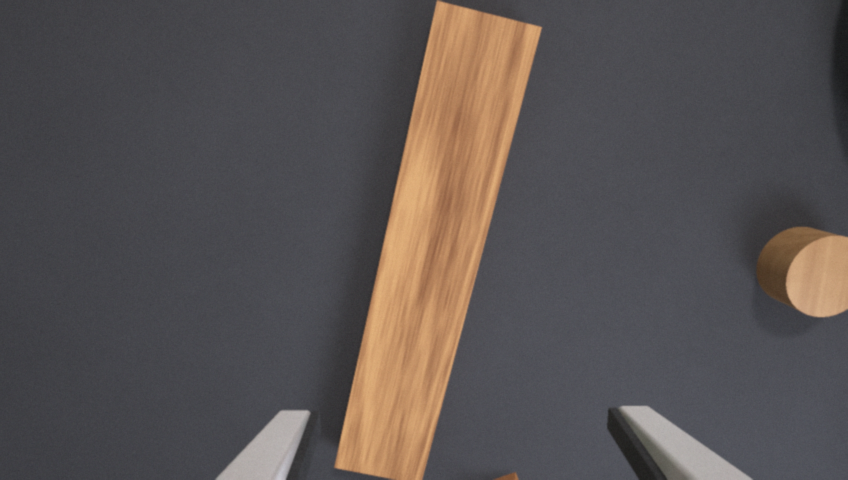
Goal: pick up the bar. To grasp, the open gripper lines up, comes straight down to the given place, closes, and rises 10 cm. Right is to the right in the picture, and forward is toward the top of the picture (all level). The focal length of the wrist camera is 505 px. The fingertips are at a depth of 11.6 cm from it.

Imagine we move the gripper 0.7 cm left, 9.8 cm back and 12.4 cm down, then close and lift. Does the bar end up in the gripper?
No

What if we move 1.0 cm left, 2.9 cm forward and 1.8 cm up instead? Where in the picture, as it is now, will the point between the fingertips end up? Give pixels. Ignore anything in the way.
(422, 334)

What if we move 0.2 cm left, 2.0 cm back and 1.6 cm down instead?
(451, 450)

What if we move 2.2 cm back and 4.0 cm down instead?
(451, 410)

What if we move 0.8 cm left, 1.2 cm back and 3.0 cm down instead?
(428, 400)

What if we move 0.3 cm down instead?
(463, 412)

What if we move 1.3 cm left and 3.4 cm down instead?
(410, 353)
